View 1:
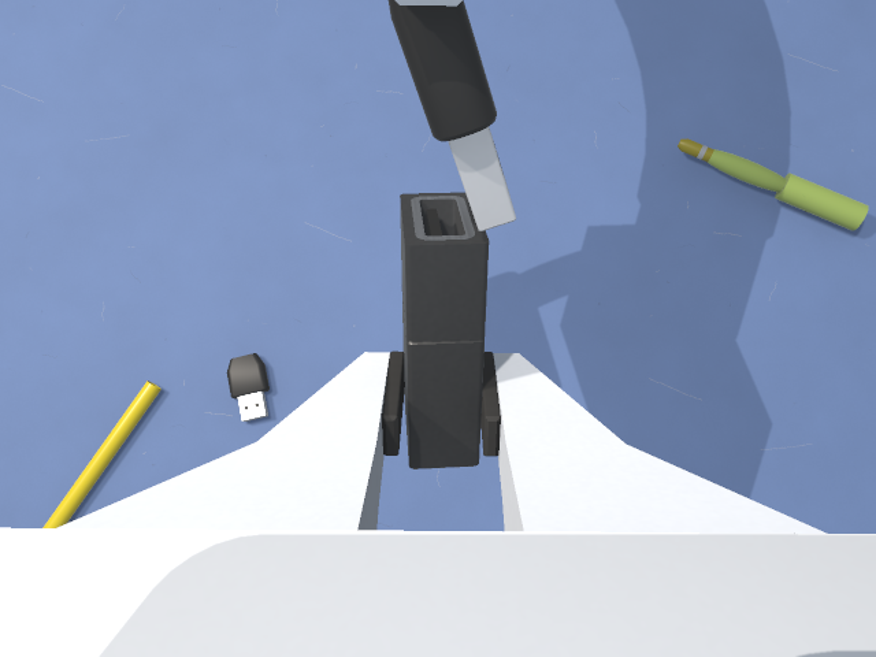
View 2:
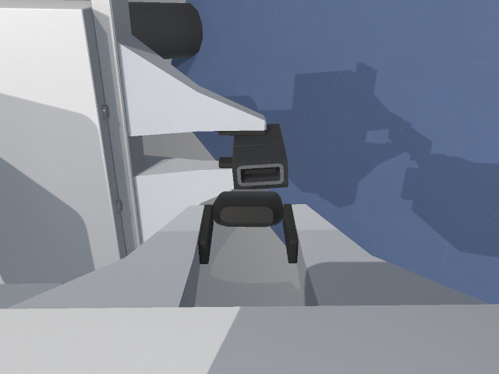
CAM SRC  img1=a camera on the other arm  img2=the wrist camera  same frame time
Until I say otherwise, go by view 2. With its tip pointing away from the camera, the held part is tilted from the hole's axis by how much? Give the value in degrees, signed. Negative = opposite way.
19.4

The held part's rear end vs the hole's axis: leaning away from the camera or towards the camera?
towards

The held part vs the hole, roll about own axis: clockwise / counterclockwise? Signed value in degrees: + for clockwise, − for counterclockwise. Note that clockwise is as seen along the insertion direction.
3.4

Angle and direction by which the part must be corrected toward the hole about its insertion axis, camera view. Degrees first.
3.4° counterclockwise

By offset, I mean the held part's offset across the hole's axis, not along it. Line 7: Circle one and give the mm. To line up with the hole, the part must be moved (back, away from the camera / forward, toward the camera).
Forward, toward the camera, 6.1 mm

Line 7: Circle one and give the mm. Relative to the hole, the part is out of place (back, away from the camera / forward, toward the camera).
Back, away from the camera, 6.1 mm

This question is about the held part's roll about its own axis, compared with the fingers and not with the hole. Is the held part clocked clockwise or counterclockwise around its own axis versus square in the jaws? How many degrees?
0.3° clockwise

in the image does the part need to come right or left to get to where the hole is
right

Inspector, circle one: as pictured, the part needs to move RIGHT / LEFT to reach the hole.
Right
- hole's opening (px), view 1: (441, 216)
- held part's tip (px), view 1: (493, 206)
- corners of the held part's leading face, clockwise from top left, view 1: (472, 193), (506, 182), (517, 221), (479, 233)
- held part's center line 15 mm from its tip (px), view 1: (454, 86)
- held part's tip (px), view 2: (250, 196)
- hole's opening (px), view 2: (260, 174)
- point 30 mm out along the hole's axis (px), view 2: (264, 227)
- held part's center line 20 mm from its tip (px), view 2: (248, 208)
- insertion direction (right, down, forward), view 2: [-0.01, -0.46, 0.89]
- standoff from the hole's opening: 2.6 mm
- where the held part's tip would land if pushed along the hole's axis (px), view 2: (250, 192)
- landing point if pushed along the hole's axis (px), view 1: (492, 226)
